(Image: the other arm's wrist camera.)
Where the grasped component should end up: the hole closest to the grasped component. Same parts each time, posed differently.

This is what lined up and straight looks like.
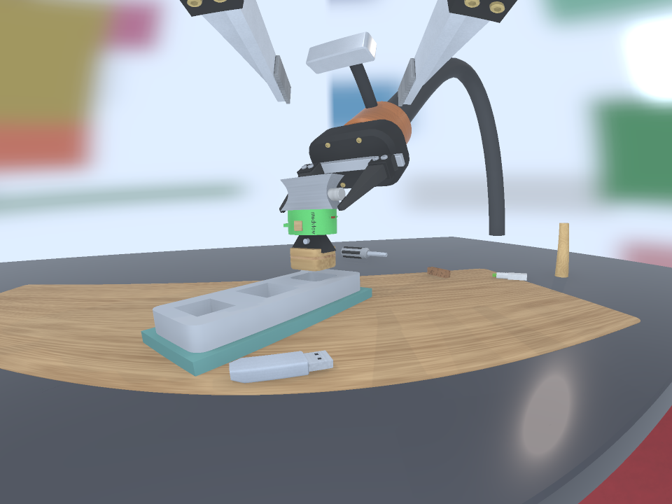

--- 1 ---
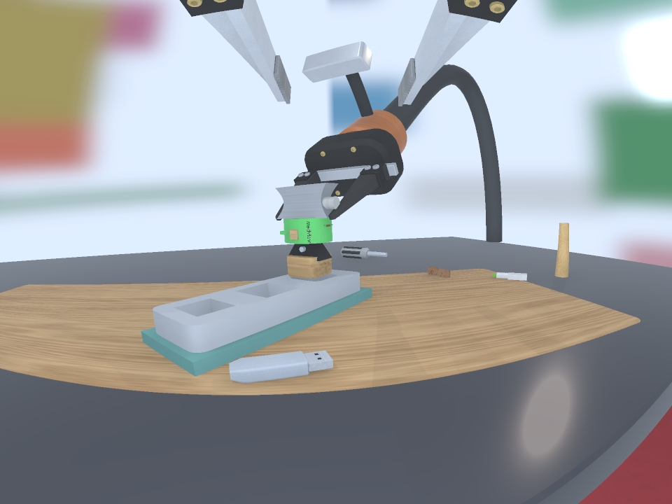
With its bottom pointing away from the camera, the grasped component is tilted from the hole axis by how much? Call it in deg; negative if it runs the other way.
1
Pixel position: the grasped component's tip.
(310, 274)
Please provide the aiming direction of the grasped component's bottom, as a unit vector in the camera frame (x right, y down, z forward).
[0.04, 0.99, 0.14]
